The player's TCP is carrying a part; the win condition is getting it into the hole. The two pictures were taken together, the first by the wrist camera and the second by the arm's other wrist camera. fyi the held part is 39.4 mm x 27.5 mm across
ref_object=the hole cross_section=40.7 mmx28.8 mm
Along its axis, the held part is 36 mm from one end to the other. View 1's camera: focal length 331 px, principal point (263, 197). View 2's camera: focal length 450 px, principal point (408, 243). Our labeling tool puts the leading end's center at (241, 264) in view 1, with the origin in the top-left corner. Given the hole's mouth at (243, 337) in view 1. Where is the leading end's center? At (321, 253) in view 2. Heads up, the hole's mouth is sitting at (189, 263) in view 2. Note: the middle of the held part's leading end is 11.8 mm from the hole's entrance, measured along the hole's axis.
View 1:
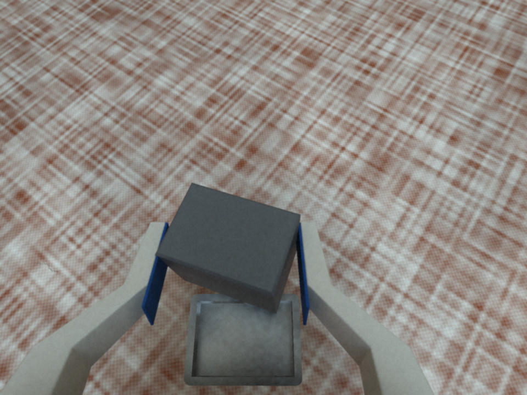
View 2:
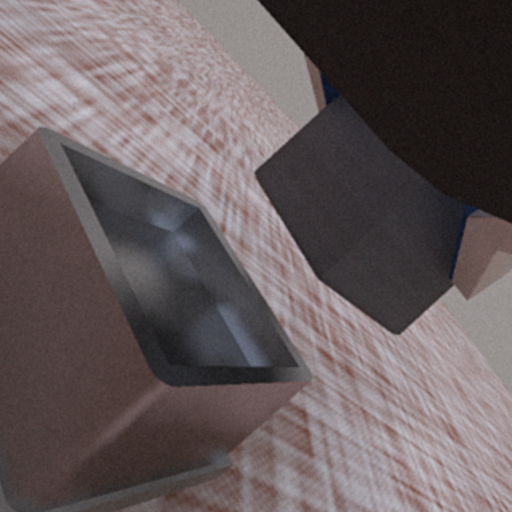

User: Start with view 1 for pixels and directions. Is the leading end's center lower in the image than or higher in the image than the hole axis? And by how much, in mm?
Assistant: Higher, 27.3 mm

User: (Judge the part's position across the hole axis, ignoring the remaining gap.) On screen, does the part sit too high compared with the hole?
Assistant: Yes

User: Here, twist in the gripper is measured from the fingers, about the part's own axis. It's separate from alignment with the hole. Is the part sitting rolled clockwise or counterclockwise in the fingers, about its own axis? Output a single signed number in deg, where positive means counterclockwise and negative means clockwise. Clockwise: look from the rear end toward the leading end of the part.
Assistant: -20

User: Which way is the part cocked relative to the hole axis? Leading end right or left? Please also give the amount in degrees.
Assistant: Right, 2°

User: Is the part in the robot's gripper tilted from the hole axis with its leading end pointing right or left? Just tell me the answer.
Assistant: Right

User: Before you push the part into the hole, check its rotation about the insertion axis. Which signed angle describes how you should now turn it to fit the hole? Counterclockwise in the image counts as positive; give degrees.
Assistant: +19°

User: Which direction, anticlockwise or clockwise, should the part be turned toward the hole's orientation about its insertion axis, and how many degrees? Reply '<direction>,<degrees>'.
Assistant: anticlockwise,19

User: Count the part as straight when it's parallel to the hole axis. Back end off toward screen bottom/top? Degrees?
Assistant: Toward screen top, 2°
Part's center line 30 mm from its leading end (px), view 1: (231, 240)
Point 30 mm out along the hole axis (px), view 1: (236, 334)
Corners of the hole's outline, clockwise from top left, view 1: (197, 301), (292, 300), (294, 377), (191, 376)
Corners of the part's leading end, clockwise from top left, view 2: (255, 178), (323, 237), (391, 333), (318, 279)
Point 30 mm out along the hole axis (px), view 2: (328, 136)
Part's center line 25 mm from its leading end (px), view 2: (407, 175)
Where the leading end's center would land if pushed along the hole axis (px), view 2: (281, 289)
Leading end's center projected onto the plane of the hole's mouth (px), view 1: (244, 270)
